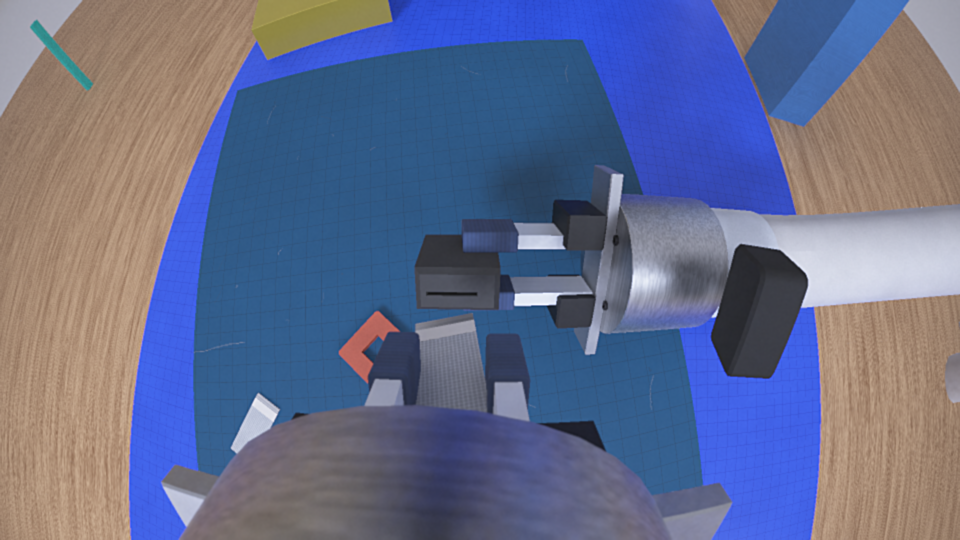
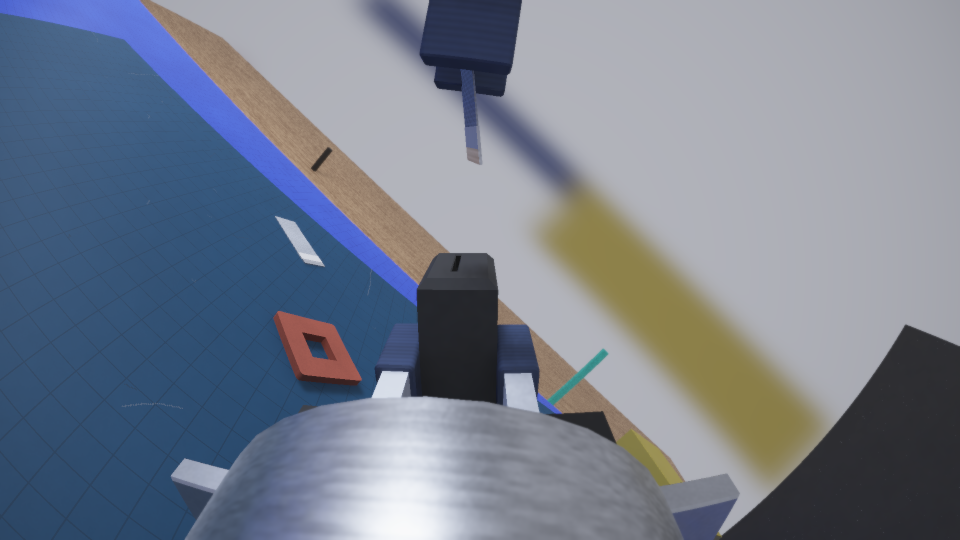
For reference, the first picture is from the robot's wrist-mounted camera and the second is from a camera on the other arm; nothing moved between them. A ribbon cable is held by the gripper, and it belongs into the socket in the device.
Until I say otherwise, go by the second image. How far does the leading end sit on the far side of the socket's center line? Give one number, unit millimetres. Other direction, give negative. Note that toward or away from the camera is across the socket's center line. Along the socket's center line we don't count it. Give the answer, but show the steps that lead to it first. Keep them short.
The second image: leading end at (474, 162), socket at (456, 262)
The first image: leading end at (444, 319), socket at (451, 294)
Let g be the gap along the axis, d the offset away from the second image's camera, and s the offset to the right in the second image
s ≈ 5.0 mm
In the second image it looks 27.7 mm out along the axis: 0.98 g + 0.22 d = 27.7
In the first image it looks -1.7 mm across the axis (right is positive): -0.99 d - 0.15 s = -1.7
Solving: g = 28.0 mm, d = 1.0 mm
Answer: 1.0
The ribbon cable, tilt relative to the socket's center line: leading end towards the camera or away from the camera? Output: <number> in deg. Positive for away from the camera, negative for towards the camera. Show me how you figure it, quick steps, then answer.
If it were straight, the ribbon cable would be seen about 92° from end-on
It's seen about 85° from end-on
Its tail end leans 92 - 85 = 7° towards the camera, so its leading end points away from the camera
Answer: 7
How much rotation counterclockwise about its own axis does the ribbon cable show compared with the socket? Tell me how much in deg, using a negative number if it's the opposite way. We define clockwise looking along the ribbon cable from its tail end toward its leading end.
10
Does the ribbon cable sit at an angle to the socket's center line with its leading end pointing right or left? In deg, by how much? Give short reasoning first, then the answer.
Leading end at (474, 162)
20 mm back along its center line: (468, 91)
If it were straight, that would be at (474, 91)
The difference has a component of 6.6 px left
At about 3.65 px/mm, that's 6.6 / 3.65 = 1.8 mm
Its tail end leans asin(1.8 / 20) = 5° that way, so its leading end points right
Answer: 5° right
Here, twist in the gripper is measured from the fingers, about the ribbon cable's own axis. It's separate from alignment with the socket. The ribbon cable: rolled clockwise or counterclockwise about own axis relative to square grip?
counterclockwise
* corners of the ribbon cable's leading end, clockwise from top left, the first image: (415, 323), (472, 312), (472, 314), (416, 325)
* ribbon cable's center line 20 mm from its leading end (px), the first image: (447, 358)
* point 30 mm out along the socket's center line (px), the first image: (447, 334)
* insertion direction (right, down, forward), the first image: [-0.01, -0.42, 0.91]
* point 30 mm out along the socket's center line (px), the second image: (456, 155)
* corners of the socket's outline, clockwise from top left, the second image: (456, 254), (461, 254), (457, 271), (451, 271)
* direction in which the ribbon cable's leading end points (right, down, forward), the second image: [0.08, 0.93, 0.35]
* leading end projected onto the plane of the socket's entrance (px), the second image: (474, 261)
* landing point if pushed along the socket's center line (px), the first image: (448, 283)
